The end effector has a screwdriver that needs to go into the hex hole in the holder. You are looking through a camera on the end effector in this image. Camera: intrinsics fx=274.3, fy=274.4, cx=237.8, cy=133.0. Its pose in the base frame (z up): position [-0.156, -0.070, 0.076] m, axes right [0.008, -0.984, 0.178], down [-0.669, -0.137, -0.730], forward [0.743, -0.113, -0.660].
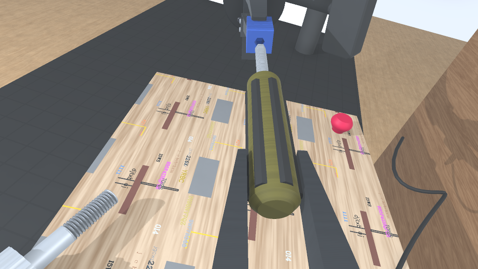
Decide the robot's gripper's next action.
It's lined up and straight, so push it straight in.
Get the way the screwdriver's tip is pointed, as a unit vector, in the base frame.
[1.00, 0.00, 0.04]
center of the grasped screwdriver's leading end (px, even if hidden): x=260, y=48
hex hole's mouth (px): x=259, y=42
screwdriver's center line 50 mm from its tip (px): x=264, y=92
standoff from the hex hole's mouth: 8.7 mm
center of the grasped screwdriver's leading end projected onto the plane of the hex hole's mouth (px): x=259, y=42
